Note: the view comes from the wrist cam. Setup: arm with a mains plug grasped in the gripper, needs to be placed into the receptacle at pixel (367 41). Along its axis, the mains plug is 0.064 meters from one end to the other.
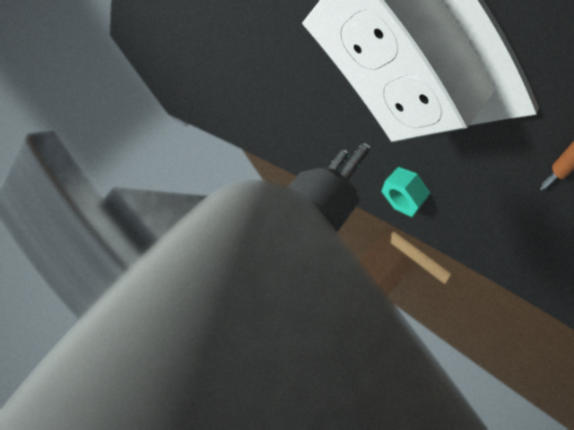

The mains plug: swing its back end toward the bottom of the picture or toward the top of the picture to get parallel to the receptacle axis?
Up
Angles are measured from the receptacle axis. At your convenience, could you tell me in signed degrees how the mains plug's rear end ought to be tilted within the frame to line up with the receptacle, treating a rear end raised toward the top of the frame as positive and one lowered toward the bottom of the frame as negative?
+9°
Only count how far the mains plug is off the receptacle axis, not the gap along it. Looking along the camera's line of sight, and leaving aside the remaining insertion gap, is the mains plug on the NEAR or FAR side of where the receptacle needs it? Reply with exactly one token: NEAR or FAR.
FAR
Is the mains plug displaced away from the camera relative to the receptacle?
Yes
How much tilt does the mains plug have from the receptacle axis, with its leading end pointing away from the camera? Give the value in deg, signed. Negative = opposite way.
-2
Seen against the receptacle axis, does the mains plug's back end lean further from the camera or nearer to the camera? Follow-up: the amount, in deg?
Further, 2°
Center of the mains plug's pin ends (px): (355, 149)
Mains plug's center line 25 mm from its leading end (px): (320, 194)
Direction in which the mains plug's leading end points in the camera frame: [0.61, -0.78, 0.13]
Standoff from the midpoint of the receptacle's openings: 42.9 mm
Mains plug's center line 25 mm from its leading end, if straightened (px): (314, 187)
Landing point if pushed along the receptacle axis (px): (409, 98)
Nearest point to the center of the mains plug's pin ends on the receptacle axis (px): (304, 85)
